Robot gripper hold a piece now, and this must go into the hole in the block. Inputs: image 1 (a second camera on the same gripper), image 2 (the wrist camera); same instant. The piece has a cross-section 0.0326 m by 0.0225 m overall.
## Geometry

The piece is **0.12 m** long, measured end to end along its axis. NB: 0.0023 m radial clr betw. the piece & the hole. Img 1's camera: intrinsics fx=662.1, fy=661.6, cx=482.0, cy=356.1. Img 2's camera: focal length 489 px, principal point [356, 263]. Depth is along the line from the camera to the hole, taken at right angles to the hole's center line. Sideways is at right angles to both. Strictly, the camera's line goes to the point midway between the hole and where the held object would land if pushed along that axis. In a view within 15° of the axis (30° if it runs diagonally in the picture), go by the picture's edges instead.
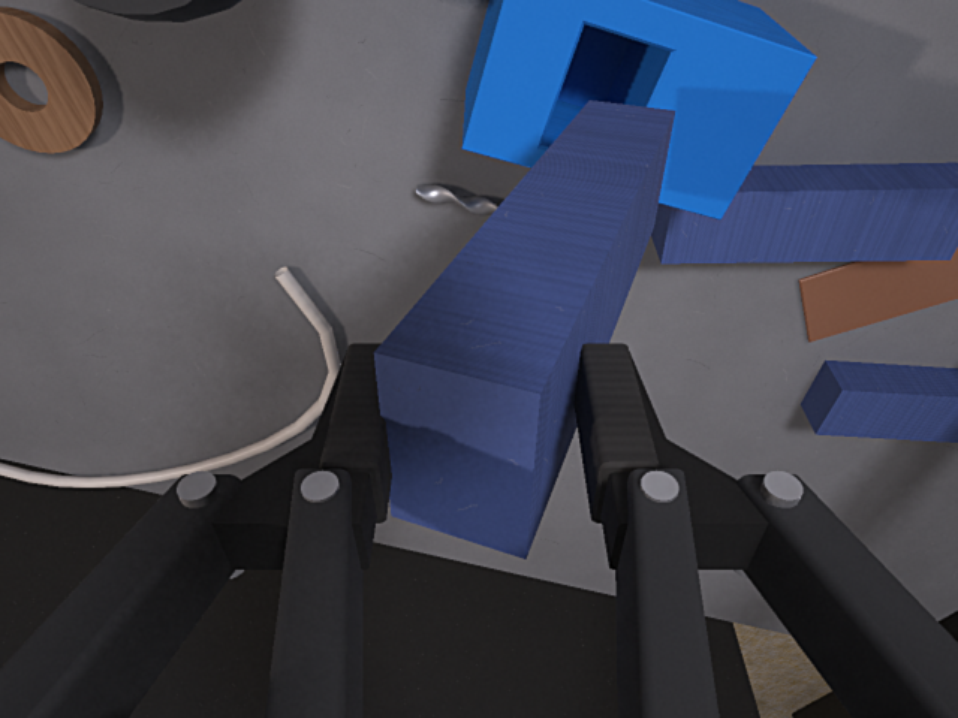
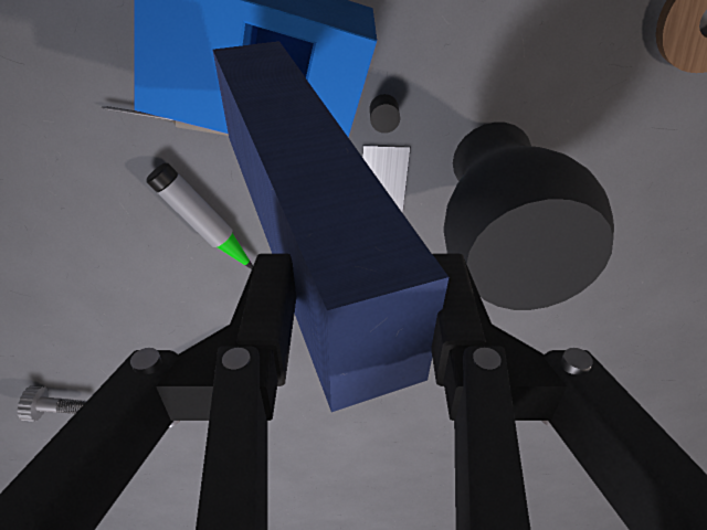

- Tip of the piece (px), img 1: [622, 166]
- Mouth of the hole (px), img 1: [603, 101]
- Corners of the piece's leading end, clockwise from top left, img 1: [589, 100], [675, 110], [654, 227], [577, 214]
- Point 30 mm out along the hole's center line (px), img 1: [618, 143]
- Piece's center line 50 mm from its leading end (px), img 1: [578, 245]
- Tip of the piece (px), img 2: [252, 92]
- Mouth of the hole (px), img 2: [271, 80]
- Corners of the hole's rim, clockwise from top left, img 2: [244, 23], [313, 43], [294, 129], [233, 112]
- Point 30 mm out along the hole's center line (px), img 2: [261, 108]
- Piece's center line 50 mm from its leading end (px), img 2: [289, 163]
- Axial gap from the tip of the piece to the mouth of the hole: 30.6 mm
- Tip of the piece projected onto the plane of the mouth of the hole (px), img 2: [264, 64]
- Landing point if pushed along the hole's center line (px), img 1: [607, 122]

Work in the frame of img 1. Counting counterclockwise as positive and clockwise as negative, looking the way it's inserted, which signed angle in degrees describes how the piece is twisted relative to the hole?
16°

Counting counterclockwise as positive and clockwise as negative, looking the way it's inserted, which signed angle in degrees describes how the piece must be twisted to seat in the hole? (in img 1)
-16°

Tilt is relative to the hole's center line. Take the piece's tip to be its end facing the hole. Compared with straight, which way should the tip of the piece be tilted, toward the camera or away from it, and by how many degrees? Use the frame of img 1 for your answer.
Toward the camera, 13°

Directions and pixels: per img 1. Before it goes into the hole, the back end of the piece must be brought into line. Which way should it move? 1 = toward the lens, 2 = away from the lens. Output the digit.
2

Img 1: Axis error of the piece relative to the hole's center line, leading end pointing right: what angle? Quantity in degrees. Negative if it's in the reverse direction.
17

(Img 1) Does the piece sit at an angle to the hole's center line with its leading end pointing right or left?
Right

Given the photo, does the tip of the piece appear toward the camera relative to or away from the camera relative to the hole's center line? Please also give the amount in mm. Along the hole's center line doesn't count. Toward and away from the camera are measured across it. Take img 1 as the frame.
Away, 6.6 mm

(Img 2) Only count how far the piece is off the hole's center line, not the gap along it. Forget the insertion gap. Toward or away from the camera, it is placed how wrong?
Too much toward the camera

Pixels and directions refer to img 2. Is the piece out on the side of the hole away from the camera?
No
